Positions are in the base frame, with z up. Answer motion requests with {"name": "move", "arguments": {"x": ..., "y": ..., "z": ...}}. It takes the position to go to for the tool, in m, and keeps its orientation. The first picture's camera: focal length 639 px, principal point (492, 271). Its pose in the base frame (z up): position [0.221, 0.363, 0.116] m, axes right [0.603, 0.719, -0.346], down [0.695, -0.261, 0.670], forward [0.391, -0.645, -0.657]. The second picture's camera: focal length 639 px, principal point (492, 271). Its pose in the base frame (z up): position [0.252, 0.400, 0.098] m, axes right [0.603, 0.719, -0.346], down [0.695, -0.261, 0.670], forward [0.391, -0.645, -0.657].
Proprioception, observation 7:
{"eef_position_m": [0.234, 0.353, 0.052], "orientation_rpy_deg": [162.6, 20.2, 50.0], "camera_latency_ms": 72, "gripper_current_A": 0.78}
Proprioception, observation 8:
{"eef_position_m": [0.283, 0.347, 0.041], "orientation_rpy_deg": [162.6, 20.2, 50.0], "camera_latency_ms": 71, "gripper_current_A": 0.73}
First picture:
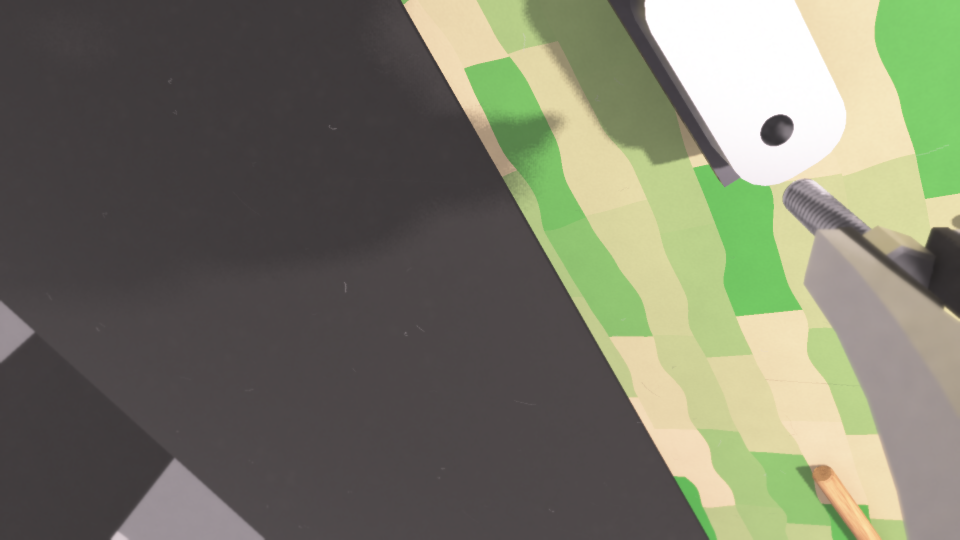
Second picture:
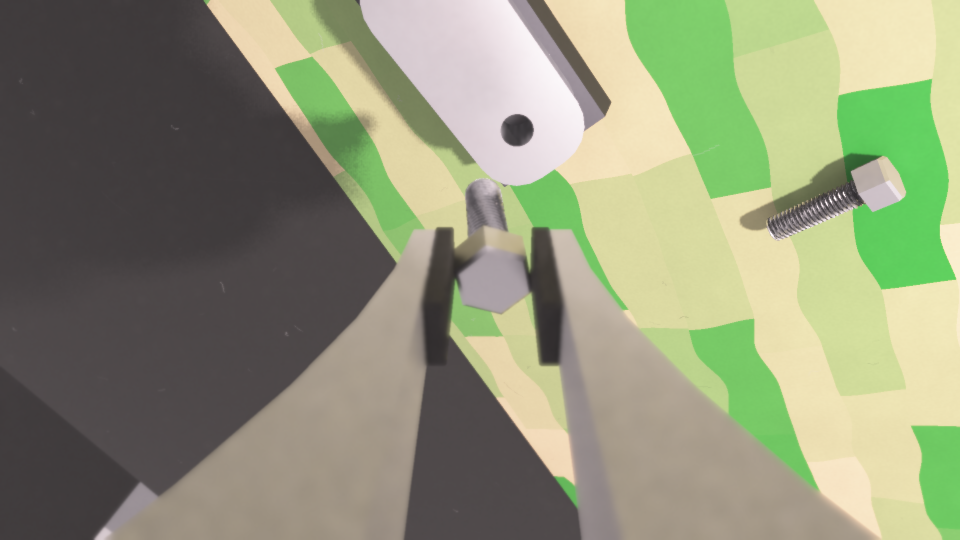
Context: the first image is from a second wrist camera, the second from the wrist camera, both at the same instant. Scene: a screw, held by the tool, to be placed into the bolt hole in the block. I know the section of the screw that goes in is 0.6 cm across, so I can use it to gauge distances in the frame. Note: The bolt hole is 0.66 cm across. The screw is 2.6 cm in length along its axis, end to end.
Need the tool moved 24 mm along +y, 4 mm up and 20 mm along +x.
{"name": "move", "arguments": {"x": 0.303, "y": 0.371, "z": 0.045}}

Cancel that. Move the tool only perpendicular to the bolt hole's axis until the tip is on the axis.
{"name": "move", "arguments": {"x": 0.285, "y": 0.353, "z": 0.038}}
